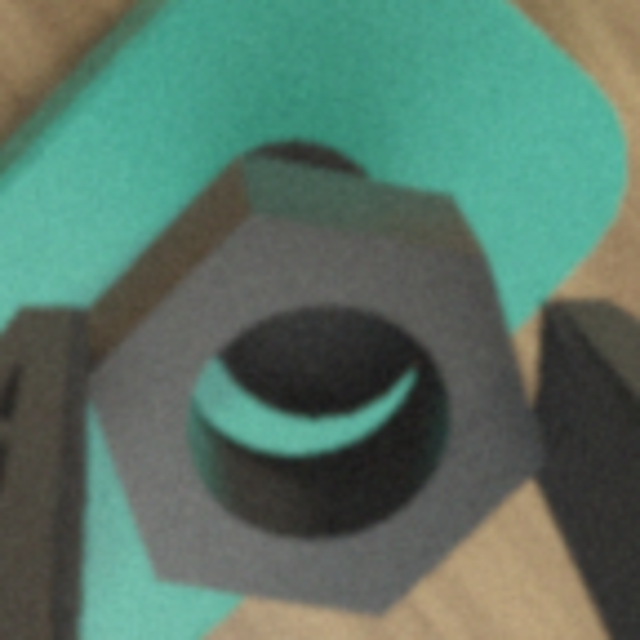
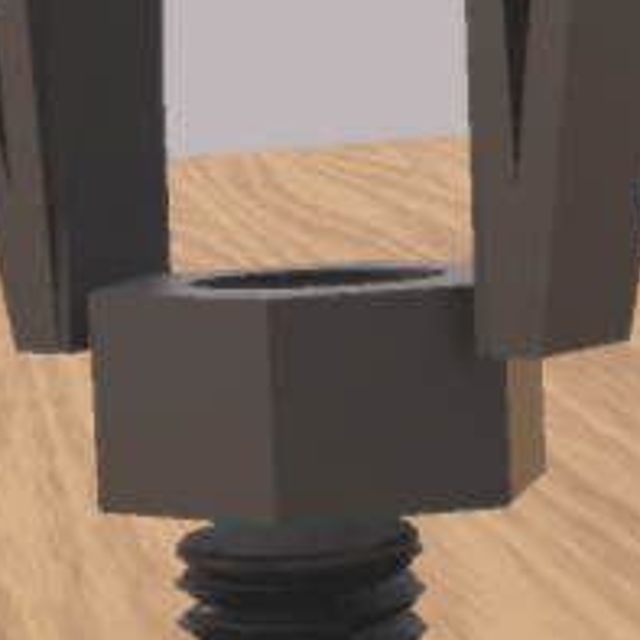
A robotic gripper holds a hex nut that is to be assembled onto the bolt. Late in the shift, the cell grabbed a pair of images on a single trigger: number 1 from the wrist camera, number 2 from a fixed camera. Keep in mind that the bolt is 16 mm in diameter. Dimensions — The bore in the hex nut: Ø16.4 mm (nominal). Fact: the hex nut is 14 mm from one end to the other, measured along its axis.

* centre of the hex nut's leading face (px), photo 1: x=300, y=346
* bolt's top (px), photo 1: x=322, y=321
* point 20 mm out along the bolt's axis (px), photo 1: x=357, y=424
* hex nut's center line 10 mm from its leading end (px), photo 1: x=314, y=403
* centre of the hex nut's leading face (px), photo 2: x=325, y=494
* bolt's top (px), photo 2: x=296, y=532
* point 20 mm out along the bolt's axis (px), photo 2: x=275, y=215
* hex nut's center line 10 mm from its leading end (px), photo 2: x=319, y=335
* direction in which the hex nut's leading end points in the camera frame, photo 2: [0.05, 0.99, 0.11]
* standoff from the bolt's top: 2.3 mm
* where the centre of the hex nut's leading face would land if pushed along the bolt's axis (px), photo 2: x=328, y=530
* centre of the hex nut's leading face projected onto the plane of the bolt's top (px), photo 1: x=297, y=335
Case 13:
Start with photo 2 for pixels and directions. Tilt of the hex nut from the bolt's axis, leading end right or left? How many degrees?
1 deg left
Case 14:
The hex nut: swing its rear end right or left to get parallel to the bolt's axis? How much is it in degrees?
1 deg left
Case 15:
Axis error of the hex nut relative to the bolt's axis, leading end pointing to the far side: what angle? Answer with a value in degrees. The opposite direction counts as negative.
-2
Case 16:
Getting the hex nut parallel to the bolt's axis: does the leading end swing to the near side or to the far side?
far side
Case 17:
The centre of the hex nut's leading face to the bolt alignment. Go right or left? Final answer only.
left
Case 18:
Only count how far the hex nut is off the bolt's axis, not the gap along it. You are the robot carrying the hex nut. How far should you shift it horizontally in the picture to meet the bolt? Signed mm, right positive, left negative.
-2.0 mm
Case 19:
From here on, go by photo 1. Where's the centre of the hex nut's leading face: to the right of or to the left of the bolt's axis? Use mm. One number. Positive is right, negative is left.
-1.9
